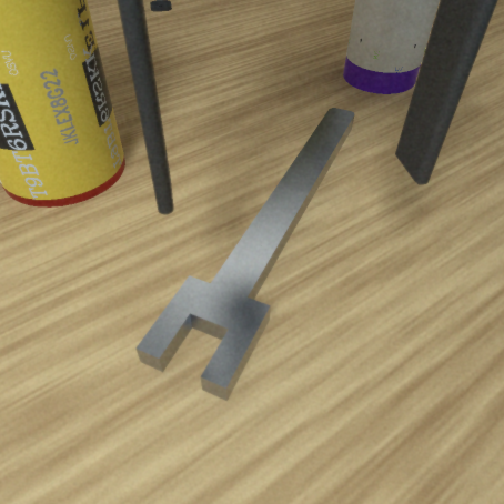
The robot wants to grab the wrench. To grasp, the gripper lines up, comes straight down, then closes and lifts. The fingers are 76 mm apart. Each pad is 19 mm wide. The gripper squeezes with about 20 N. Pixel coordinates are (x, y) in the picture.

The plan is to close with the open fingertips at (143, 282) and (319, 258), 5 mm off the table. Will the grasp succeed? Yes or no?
Yes
